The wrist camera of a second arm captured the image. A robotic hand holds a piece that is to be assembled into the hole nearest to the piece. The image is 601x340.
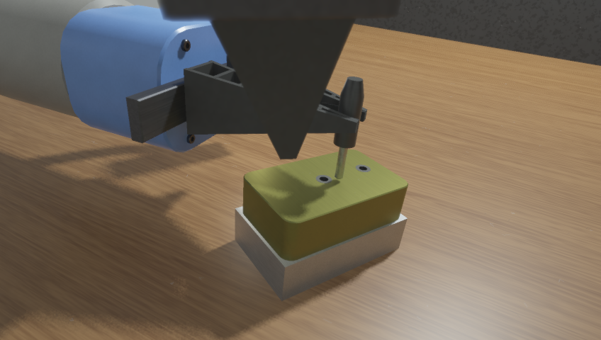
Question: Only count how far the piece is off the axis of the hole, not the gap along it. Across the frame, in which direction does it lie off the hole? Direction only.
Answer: right
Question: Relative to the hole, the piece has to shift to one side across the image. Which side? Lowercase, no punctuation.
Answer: left
